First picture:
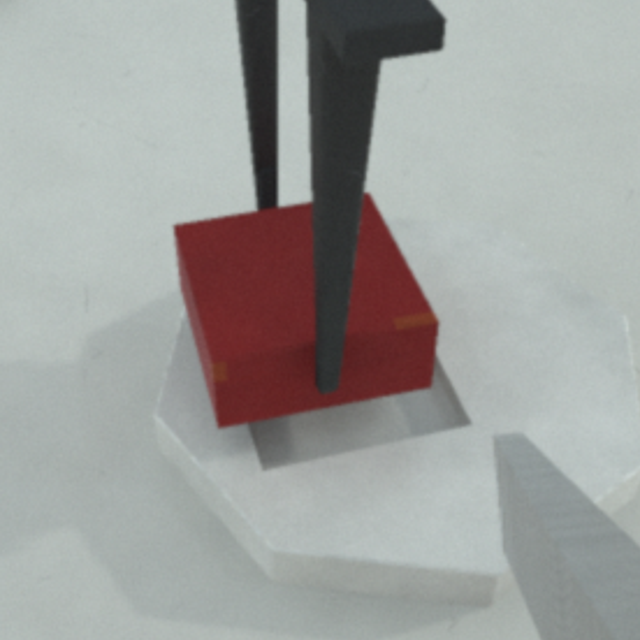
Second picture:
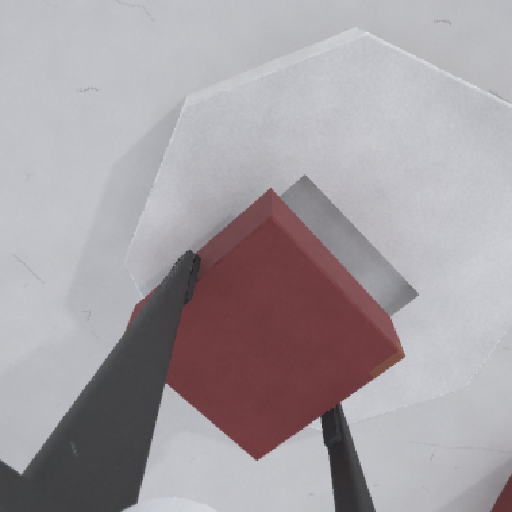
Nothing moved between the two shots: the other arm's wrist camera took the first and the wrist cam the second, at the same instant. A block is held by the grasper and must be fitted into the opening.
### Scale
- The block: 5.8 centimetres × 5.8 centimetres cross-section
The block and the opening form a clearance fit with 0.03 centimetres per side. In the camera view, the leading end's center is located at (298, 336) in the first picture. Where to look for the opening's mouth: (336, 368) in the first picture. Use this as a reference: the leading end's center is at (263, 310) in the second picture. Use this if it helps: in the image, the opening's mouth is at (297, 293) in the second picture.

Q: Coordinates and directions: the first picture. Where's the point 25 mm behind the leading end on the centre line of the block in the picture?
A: (297, 268)
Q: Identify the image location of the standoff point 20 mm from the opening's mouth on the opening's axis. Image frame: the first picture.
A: (338, 319)
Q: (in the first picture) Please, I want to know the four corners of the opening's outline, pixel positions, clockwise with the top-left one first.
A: (214, 318), (398, 281), (472, 424), (262, 470)
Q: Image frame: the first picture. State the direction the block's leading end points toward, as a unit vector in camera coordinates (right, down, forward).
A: [0.05, 0.72, 0.69]
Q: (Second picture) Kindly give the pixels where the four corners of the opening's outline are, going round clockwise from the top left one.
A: (172, 292), (305, 173), (419, 294), (290, 392)
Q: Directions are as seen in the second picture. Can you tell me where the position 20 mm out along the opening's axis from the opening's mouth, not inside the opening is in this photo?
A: (302, 325)
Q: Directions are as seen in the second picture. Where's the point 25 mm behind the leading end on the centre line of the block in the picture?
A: (263, 351)
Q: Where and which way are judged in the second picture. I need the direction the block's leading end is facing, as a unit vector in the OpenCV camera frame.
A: [0.00, -0.43, 0.90]
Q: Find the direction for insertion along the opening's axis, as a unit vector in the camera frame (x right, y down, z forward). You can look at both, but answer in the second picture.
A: [-0.03, -0.47, 0.88]
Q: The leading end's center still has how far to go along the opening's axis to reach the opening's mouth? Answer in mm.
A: 8.6 mm
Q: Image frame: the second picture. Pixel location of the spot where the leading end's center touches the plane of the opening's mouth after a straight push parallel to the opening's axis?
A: (262, 297)
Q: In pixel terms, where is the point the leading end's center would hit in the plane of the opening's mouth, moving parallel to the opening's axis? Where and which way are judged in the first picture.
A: (298, 357)
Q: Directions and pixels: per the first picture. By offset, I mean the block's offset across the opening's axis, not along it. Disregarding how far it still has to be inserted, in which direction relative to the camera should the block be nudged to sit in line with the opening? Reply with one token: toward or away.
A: toward
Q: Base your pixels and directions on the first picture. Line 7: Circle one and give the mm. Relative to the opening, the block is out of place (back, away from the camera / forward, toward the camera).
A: Back, away from the camera, 4.1 mm
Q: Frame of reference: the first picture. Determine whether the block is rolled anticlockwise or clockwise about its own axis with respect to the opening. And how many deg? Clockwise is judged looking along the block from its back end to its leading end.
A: clockwise, 1°
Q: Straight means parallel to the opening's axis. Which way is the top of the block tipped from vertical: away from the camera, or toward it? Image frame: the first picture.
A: away
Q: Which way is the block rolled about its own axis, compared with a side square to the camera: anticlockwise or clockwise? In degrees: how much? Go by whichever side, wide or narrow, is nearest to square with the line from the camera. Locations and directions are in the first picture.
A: anticlockwise, 14°
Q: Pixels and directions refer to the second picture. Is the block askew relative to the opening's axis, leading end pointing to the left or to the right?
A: right
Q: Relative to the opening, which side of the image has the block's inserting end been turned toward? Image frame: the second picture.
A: Right
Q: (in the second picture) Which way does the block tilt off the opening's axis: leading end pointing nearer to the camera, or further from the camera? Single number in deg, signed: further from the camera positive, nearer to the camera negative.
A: 3
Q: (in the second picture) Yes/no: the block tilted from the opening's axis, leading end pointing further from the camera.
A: yes
